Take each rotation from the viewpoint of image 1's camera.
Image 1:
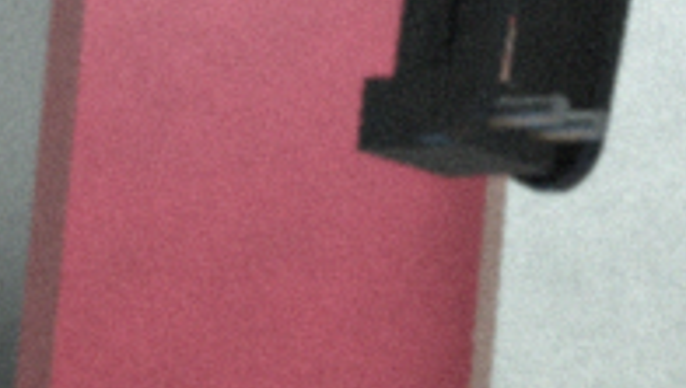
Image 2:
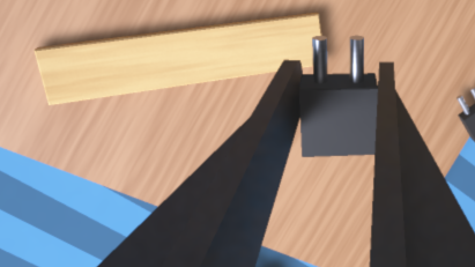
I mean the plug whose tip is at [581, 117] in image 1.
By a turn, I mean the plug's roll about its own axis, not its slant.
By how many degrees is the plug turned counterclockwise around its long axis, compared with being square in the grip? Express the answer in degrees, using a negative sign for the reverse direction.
5
